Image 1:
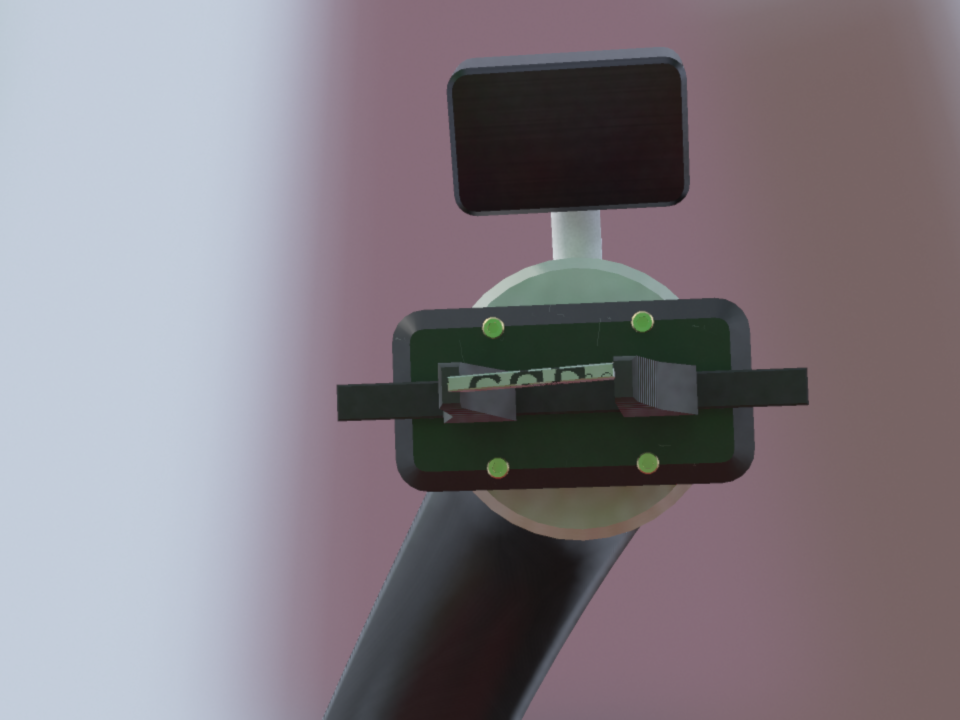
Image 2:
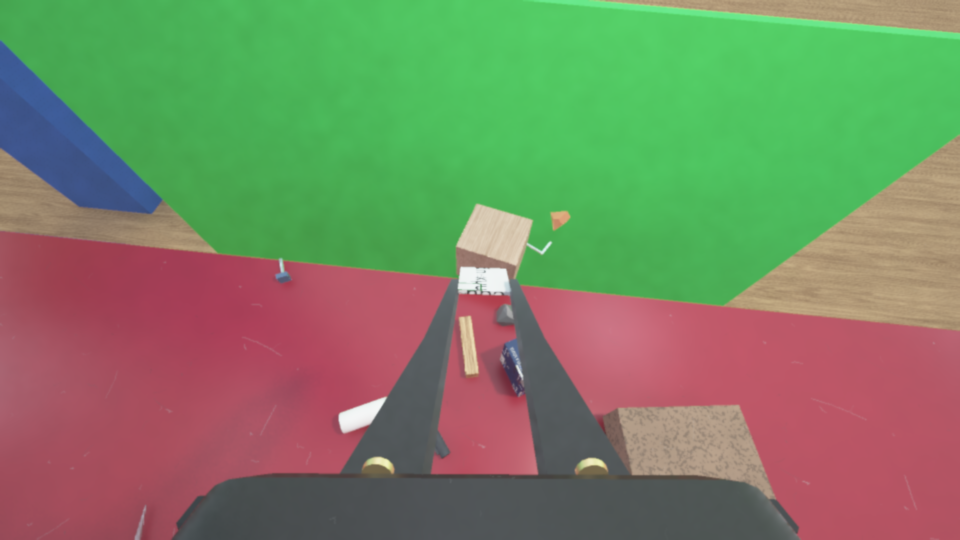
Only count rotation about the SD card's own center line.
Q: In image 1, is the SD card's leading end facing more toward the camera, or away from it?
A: toward
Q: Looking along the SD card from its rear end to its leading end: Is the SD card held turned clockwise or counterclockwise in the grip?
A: clockwise
